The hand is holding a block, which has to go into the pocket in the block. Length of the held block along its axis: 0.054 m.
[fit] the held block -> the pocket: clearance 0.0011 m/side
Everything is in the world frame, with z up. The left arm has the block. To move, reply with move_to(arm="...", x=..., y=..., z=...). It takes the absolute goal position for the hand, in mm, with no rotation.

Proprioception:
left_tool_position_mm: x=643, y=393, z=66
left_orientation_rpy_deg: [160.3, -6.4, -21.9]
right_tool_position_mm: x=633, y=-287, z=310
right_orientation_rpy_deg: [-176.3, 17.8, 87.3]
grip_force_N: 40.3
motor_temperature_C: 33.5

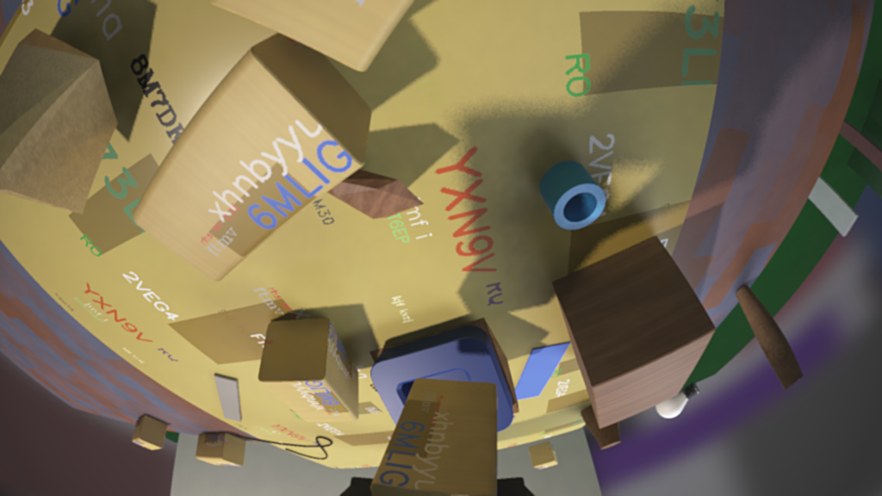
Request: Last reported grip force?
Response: 40.3 N

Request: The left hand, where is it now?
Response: x=643, y=393, z=66
